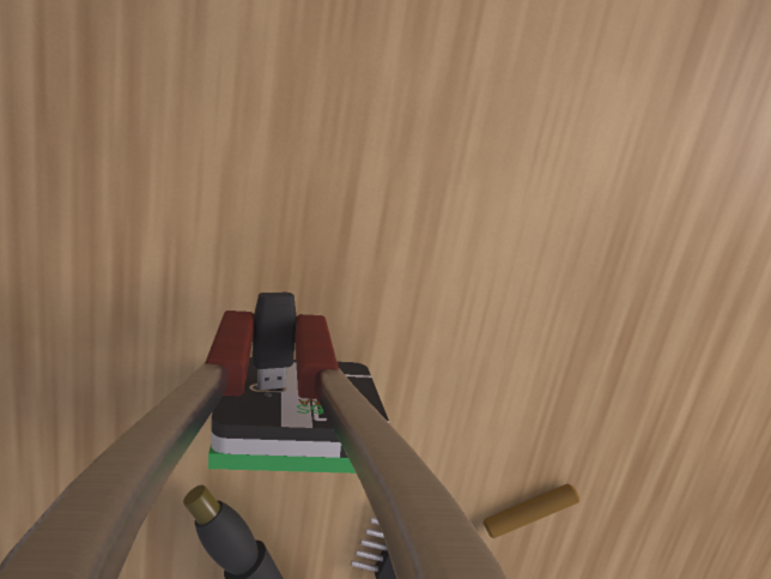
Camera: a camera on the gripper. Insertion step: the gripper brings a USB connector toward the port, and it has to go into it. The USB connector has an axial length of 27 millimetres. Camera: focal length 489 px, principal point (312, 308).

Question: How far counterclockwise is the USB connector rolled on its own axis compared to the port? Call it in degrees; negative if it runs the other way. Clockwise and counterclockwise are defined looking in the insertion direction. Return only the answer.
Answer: 16.4
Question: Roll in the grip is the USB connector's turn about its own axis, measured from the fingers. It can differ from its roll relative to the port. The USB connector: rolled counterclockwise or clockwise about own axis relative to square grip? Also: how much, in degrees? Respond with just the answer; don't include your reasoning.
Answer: 16.4 deg counterclockwise
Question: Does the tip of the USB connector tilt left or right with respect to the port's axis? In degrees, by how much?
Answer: 0.0 deg
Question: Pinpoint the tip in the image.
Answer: (271, 387)
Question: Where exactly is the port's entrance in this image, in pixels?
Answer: (268, 388)
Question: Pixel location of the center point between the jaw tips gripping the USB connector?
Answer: (274, 326)
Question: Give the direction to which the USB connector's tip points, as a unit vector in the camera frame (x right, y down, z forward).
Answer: [-0.07, 0.95, 0.29]
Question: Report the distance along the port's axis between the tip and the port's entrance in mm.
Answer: 1 mm
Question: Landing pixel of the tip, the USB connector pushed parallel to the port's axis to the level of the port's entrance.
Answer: (271, 390)
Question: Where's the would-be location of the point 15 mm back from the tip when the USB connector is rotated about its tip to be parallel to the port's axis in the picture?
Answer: (274, 337)
